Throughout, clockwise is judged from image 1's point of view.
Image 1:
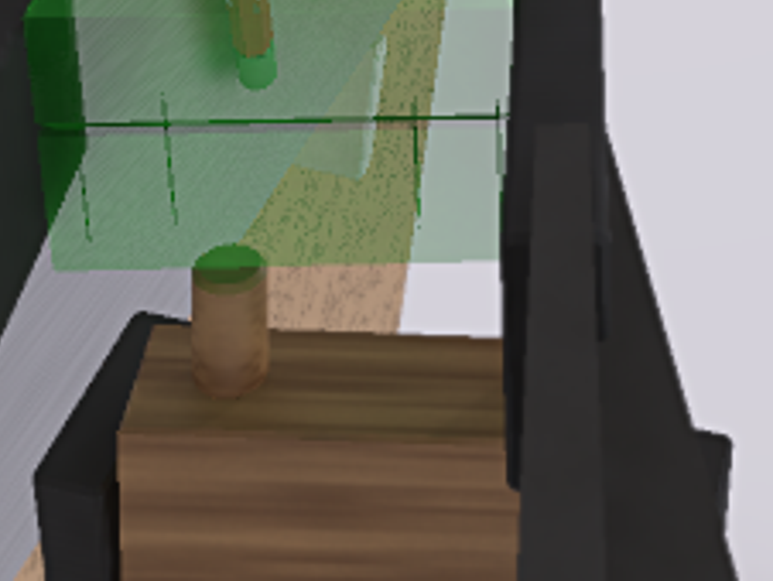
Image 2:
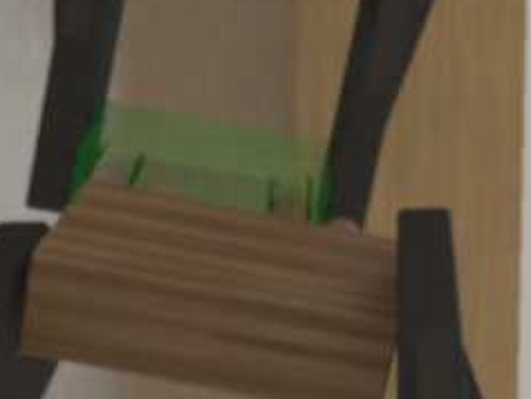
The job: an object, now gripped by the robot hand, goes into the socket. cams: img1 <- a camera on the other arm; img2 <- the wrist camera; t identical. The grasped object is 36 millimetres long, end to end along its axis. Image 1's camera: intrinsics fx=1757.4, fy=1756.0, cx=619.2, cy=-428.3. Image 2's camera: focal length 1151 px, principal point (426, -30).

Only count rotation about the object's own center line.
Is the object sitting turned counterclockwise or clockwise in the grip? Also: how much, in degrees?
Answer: counterclockwise, 14 degrees

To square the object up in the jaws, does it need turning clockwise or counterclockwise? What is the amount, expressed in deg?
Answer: clockwise, 14 degrees

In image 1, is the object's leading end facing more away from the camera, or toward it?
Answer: toward
